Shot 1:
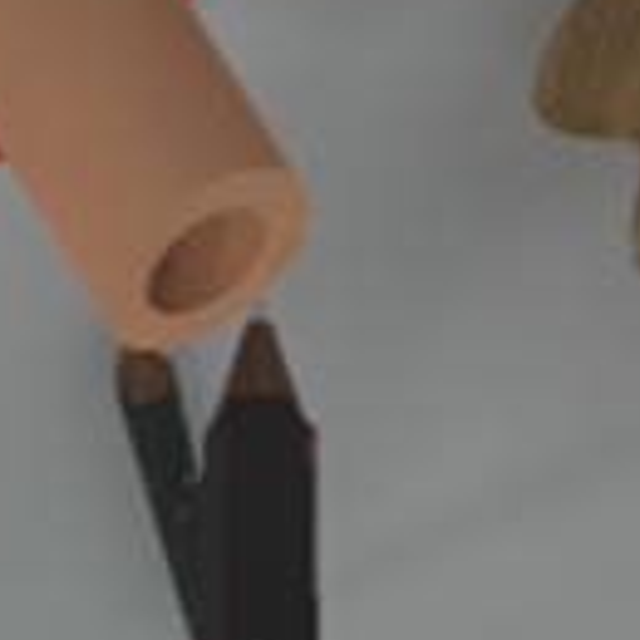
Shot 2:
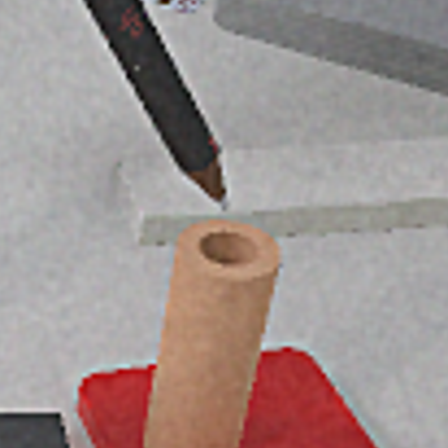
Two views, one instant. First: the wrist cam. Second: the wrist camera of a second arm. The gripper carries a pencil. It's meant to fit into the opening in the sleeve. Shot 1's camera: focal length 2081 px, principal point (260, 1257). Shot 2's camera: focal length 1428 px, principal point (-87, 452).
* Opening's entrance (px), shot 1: (207, 262)
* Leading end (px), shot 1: (259, 301)
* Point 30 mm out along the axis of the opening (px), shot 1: (369, 526)
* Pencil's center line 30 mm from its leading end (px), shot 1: (259, 561)
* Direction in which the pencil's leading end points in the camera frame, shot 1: [0.00, -0.92, 0.39]
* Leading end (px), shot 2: (226, 208)
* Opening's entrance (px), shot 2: (228, 248)
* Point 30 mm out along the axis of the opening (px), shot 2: (254, 119)
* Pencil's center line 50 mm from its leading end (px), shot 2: (126, 27)
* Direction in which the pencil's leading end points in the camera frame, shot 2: [0.51, 0.56, 0.65]
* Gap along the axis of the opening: 7.7 mm
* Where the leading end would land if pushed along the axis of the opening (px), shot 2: (220, 239)
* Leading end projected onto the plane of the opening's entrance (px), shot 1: (217, 234)
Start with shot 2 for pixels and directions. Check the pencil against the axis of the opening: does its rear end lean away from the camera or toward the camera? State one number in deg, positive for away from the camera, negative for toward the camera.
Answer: -17
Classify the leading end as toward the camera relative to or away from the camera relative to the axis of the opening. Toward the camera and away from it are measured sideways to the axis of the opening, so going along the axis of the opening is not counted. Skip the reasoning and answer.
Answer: Away
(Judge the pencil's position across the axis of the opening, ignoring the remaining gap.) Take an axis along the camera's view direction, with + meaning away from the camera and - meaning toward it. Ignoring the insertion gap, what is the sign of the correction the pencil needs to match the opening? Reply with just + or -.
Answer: -
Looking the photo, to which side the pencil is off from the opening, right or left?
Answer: Left
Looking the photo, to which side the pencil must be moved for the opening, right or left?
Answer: Right
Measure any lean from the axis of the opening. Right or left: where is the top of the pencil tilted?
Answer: left
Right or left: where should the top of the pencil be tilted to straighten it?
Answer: right
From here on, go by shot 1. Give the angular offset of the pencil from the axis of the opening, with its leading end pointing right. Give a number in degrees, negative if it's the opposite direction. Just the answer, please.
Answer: +22
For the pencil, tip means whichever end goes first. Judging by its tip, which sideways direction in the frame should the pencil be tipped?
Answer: Left
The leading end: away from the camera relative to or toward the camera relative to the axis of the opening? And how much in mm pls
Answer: Toward, 2.9 mm
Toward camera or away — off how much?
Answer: 2.9 mm toward the camera.
